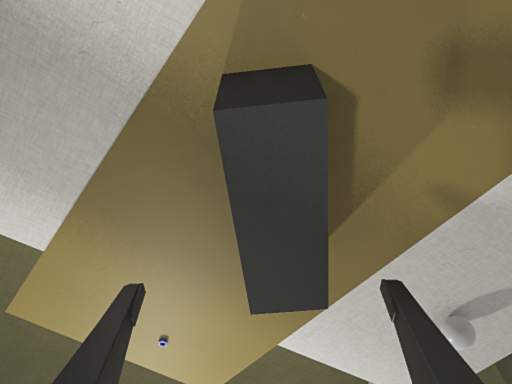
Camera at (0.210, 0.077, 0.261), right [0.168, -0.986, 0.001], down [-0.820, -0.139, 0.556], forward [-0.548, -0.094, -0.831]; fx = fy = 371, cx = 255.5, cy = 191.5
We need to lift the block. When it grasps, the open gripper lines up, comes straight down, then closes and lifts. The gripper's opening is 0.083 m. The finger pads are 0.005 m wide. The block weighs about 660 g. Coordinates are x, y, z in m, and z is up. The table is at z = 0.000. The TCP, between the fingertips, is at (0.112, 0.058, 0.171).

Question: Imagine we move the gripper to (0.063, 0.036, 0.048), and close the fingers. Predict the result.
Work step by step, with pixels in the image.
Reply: Open fingertips: (219, 204) and (336, 202)
Their height above the table: 0.048 m
Way in: clear.
The fingers overlap it by 0.021 m from their tips.
Width at the pads: 0.062 m
Once gripped, the pads press on it about 5° from head-on.
Weight: about 660 g
Center of mass: (278, 198), 0.006 m horizontally from the middle of where it's gripped
The pads can hold that.
Answer: It's held firmly, and lifts cleanly.
